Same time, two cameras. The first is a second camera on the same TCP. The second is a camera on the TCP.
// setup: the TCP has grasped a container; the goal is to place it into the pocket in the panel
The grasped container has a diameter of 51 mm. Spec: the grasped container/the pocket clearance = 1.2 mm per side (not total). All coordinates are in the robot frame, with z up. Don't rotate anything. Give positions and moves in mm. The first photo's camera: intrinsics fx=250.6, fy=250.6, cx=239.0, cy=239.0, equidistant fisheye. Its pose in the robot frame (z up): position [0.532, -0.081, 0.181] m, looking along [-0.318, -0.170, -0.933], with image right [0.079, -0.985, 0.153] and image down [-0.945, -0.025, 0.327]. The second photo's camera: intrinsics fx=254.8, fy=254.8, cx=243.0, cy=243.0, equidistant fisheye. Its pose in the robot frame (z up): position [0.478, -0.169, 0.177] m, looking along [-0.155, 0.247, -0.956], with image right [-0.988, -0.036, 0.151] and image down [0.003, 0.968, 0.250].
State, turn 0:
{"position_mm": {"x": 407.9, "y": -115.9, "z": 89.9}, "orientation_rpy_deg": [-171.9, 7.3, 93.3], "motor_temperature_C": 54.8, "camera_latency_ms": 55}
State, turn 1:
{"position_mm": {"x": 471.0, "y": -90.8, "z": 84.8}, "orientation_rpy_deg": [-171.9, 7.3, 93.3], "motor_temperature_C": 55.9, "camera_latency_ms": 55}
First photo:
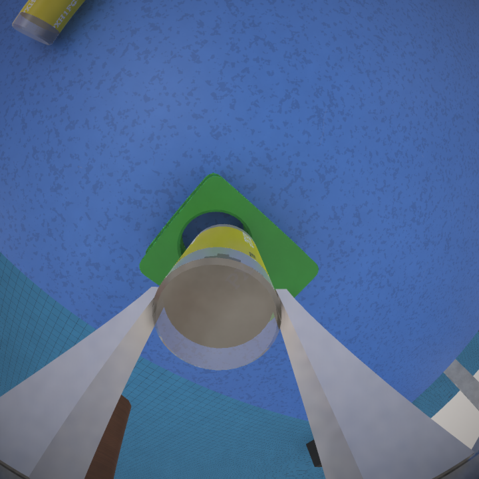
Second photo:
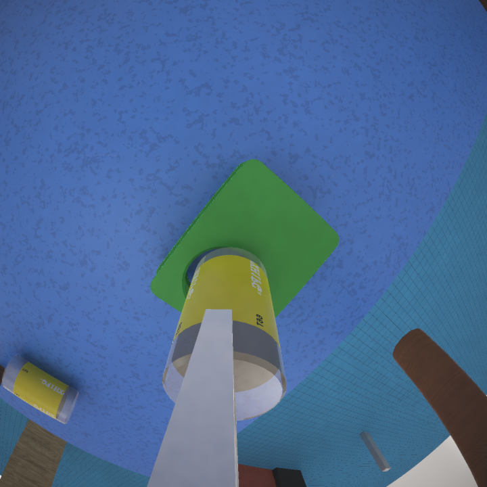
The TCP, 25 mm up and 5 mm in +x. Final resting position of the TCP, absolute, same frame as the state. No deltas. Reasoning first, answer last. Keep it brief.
Now at {"x": 471.0, "y": -90.8, "z": 84.8}
Move by {"x": 5.0, "y": 0.0, "z": 25.0}
x: 471.0 + 5.0 = 476.0
y: -90.8 + 0.0 = -90.8
z: 84.8 + 25.0 = 109.8
Final answer: {"x": 476.0, "y": -90.8, "z": 109.8}
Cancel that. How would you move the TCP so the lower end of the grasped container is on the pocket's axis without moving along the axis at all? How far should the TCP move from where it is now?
{"x": 6.3, "y": 5.9, "z": 0.0}
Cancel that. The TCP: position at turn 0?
{"x": 407.9, "y": -115.9, "z": 89.9}
